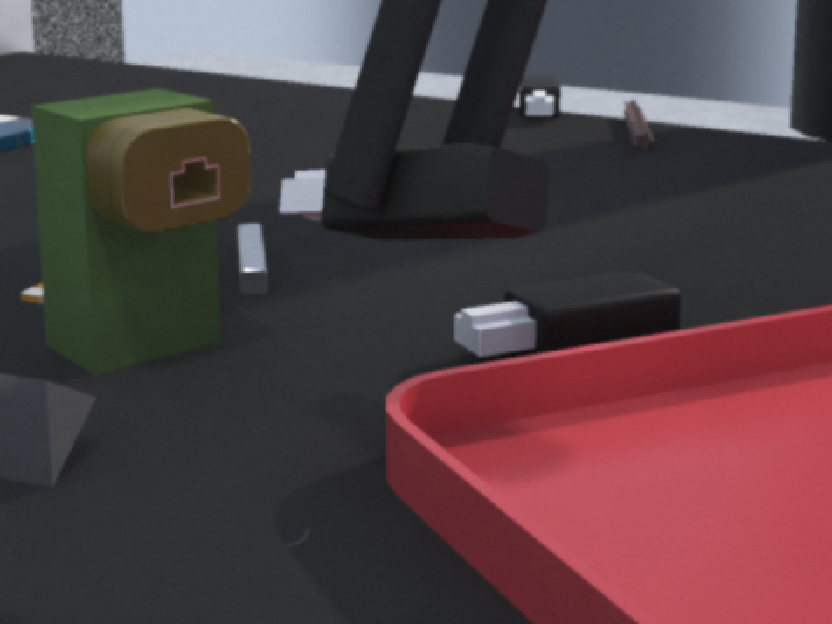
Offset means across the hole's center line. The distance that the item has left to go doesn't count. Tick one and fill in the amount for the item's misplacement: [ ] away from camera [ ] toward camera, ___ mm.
Toward camera, 2.5 mm
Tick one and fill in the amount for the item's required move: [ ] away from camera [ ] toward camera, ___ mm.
Away from camera, 2.5 mm
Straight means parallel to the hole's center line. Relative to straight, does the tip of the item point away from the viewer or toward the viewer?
toward
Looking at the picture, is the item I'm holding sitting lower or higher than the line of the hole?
higher
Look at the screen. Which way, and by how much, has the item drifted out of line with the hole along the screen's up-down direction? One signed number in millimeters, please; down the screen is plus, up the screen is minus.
-3.8 mm
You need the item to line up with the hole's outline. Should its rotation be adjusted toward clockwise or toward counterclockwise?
It should be adjusted toward counterclockwise.
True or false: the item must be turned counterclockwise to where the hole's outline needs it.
True
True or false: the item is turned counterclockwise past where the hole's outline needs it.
False
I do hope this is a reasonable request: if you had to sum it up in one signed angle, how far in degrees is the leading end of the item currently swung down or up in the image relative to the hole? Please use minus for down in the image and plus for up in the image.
-14°
